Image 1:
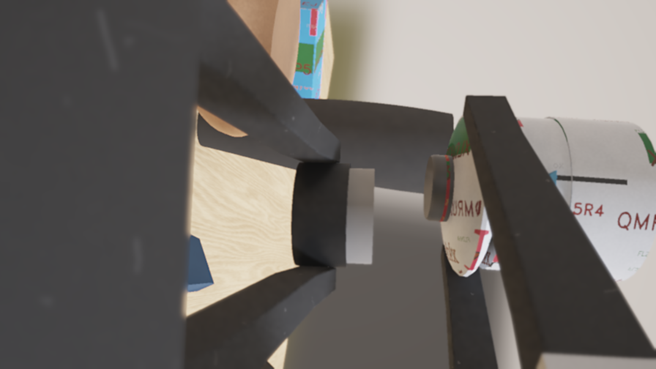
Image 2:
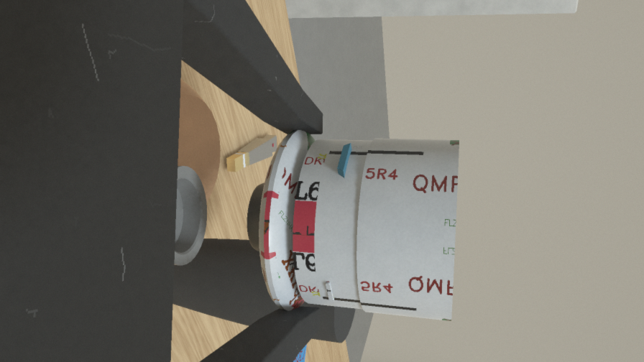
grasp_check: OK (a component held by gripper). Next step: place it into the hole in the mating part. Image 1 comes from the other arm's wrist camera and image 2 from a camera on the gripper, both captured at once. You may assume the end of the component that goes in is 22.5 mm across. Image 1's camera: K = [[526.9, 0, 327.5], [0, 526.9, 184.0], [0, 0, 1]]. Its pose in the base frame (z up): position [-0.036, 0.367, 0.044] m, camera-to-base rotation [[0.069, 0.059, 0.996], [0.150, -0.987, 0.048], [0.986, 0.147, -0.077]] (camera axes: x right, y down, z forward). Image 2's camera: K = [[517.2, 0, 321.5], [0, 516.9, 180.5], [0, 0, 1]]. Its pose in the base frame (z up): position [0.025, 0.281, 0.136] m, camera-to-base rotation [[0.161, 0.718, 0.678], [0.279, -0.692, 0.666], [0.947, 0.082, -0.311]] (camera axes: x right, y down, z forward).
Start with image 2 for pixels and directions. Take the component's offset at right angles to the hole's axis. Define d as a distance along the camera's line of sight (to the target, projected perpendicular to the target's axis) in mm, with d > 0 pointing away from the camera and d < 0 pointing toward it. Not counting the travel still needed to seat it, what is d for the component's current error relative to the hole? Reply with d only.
15.9
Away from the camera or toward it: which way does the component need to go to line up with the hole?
toward
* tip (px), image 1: (427, 187)
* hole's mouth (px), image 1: (373, 216)
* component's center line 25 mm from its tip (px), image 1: (502, 192)
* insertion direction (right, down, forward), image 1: [-1.00, -0.03, 0.08]
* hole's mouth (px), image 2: (184, 215)
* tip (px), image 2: (259, 216)
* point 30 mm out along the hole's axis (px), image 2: (277, 216)
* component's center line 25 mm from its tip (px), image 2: (333, 221)
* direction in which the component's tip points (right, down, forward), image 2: [-0.97, -0.04, 0.25]
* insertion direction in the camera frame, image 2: [-0.97, 0.00, 0.24]
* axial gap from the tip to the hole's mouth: 18.4 mm
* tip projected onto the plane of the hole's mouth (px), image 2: (208, 216)
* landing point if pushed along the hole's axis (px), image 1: (373, 185)
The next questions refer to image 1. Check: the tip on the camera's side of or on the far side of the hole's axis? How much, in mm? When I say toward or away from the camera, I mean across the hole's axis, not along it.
12.3 mm to the far side
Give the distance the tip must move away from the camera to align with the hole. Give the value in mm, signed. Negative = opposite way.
-12.3
